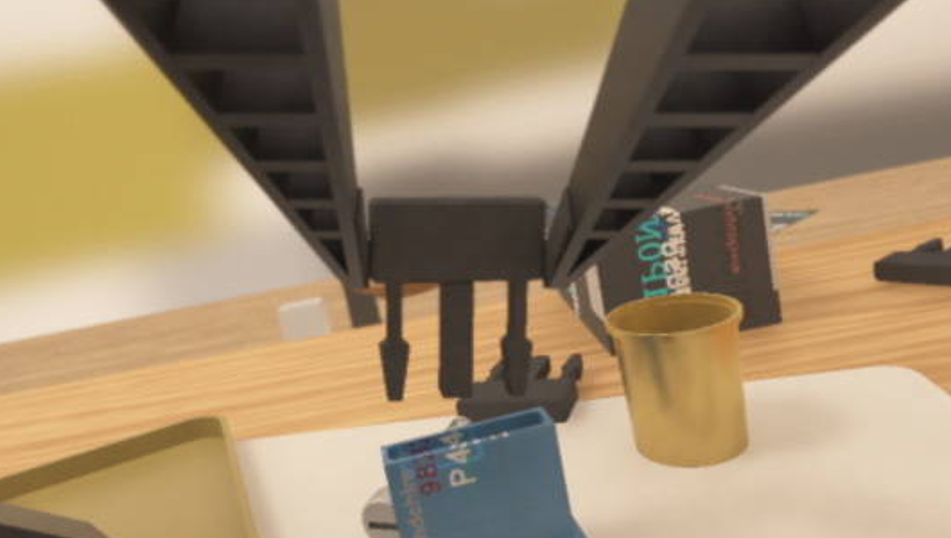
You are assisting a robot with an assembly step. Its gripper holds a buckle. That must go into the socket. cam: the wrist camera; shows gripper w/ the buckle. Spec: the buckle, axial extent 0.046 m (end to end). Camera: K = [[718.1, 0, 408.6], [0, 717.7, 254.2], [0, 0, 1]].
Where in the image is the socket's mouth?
[465, 435]
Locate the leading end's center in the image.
[455, 394]
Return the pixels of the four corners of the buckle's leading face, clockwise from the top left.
[385, 392], [518, 387], [526, 396], [387, 402]
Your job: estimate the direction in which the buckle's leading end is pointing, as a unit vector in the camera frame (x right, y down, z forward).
[0.00, 0.99, 0.15]
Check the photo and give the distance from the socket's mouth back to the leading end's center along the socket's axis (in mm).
9.3 mm
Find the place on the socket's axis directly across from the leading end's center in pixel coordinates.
[457, 397]
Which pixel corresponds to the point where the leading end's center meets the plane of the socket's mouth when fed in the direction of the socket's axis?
[463, 431]
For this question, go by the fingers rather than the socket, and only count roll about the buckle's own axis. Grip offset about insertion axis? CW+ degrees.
-6°
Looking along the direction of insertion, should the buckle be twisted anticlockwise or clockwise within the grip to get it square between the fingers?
clockwise
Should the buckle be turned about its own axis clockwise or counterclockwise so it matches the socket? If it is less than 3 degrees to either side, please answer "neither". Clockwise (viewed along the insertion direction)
neither
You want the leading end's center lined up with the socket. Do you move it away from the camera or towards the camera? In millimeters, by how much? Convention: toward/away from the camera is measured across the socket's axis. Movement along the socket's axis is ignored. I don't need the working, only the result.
towards, 2.2 mm
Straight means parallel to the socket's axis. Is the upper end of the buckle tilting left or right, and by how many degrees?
Right, 12 degrees
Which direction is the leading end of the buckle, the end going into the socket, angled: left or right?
left
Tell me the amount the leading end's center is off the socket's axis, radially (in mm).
2.2 mm
